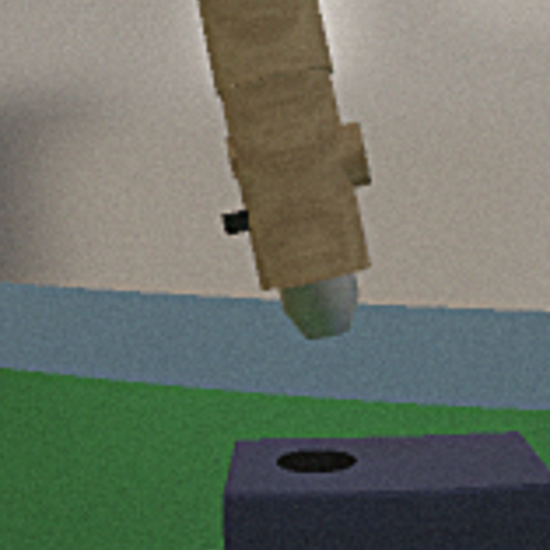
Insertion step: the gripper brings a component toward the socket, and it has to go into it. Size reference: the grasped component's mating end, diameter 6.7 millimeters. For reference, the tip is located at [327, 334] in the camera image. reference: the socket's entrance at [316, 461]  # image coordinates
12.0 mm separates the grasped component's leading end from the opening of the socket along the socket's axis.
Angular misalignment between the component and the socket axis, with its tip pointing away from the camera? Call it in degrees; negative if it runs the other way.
-3
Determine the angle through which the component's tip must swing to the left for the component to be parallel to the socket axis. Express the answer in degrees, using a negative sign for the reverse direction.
11
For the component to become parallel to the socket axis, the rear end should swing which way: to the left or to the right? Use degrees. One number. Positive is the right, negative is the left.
11
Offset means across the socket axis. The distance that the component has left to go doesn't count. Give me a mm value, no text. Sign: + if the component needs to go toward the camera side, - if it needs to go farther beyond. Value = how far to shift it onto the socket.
-2.3
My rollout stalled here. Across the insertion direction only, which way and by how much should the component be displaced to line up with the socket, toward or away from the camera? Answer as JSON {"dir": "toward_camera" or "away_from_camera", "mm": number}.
{"dir": "away_from_camera", "mm": 2.3}
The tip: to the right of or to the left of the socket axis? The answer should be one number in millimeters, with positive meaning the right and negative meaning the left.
1.1
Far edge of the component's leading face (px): [327, 331]
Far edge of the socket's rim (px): [316, 449]
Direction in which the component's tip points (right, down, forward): [0.21, 0.98, -0.01]
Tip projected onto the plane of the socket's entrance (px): [329, 468]
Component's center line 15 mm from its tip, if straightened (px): [325, 157]
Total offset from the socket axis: 2.5 mm
